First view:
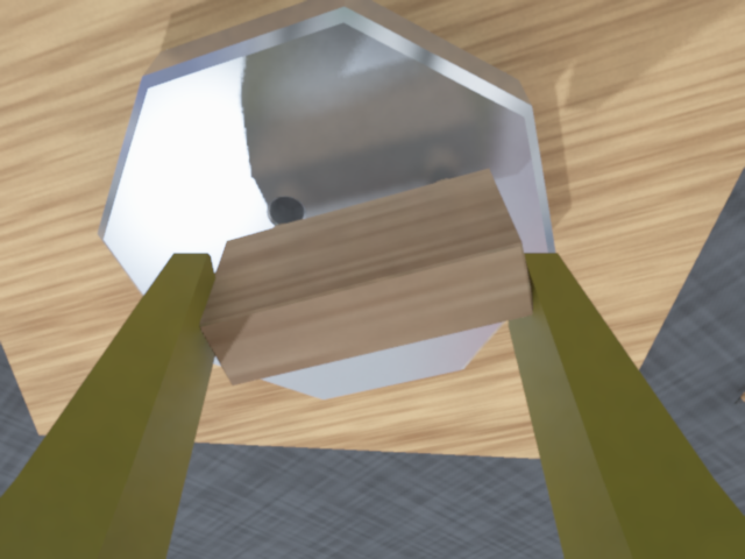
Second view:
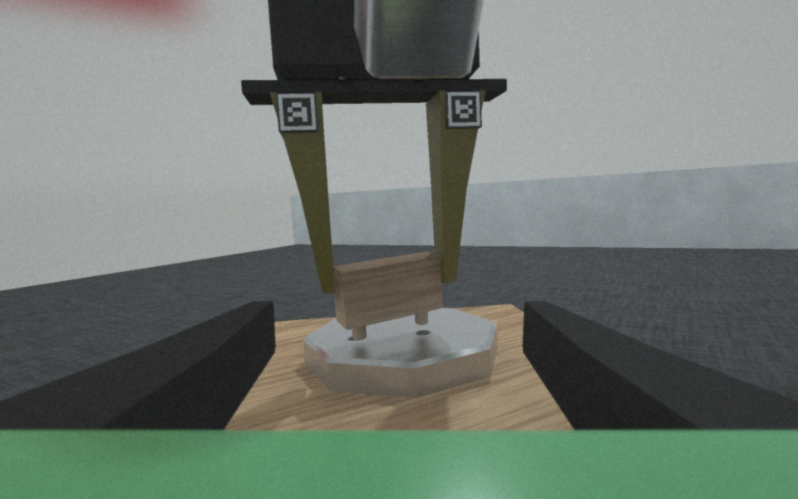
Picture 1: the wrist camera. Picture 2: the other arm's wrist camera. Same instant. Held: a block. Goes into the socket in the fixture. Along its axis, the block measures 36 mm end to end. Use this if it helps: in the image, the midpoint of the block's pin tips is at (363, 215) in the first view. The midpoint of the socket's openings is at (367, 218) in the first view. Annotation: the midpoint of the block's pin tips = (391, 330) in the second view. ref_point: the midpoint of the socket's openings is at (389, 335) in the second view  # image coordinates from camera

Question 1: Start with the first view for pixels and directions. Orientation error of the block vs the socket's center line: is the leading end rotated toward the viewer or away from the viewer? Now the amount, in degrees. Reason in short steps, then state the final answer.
If it were straight, the block would be seen about 33° from end-on
It's seen about 28° from end-on
Its rear end leans 33 - 28 = 5° toward the viewer, so its leading end points away from the viewer
Final answer: away, 5°

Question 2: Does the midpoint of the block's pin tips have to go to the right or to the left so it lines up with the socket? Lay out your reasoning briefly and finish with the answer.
Leading end at (363, 215), socket at (367, 218)
Gap along the axis ≈ 3.4 mm
Pushed straight in, it lands at (363, 206)
Its miss has a component of 4.2 px to the left
Scale that way ≈ 4.67 px/mm
Offset = 4.2 / 4.67 = 0.9 mm
Final answer: right

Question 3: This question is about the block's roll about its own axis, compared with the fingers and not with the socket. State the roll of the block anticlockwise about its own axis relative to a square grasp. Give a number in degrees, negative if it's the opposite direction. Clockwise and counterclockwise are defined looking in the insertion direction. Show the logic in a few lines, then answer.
Across its leading end, its midline runs from (269, 240) to (461, 189)
Square in the fingers, that would run from (263, 216) to (462, 214)
So it's rolled about 16° anticlockwise
Final answer: 16

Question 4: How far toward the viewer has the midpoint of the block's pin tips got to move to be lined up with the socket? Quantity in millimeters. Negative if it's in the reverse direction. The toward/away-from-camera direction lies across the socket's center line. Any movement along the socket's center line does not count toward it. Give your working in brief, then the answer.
The first view: leading end at (363, 215), socket at (367, 218)
The second view: leading end at (391, 330), socket at (389, 335)
Let g be the gap along the axis, d the offset away from the first view's camera, and s the offset to the right in the first view
s ≈ -0.9 mm
In the first view it looks -0.7 mm out along the axis: 0.55 g + 0.83 d + 0.01 s = -0.7
In the second view it looks 2.4 mm out along the axis: 0.96 g + 0.29 d - 0.04 s = 2.4
Solving: g = 3.4 mm, d = -3.1 mm
Final answer: -3.1

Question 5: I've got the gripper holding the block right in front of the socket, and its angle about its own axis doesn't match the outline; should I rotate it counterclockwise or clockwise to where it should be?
Rotate it 21° clockwise.

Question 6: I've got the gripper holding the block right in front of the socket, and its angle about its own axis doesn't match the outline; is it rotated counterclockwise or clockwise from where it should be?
It's rotated 21° counterclockwise from where it should be.

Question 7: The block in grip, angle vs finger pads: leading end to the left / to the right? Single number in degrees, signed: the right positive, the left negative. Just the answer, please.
-1

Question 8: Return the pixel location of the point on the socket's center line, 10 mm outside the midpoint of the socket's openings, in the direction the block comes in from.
(367, 245)

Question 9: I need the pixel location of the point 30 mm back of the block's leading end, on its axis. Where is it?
(365, 299)

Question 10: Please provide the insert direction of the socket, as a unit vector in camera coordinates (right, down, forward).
[0.00, -0.63, 0.77]

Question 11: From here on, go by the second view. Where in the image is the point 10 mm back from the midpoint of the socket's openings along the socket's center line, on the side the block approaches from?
(388, 316)

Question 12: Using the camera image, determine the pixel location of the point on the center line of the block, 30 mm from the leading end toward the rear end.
(388, 272)

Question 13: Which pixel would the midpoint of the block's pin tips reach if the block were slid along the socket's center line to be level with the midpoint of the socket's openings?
(392, 336)
